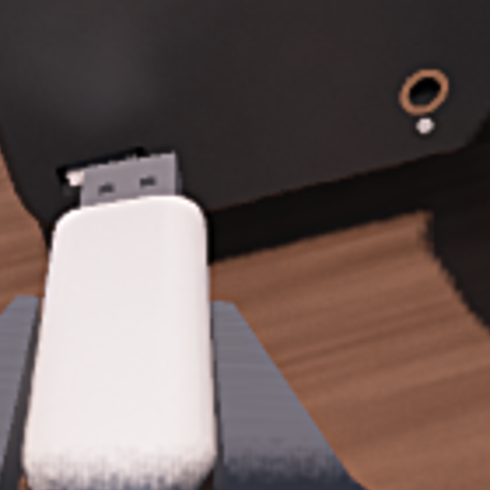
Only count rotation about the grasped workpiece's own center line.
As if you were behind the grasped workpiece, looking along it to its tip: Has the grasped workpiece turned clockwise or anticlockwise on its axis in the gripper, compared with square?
Anticlockwise
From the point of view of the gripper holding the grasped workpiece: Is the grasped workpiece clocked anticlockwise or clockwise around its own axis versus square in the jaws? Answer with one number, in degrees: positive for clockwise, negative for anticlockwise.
-14
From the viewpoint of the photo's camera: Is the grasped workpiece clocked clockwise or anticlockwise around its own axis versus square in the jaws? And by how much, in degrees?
14° anticlockwise
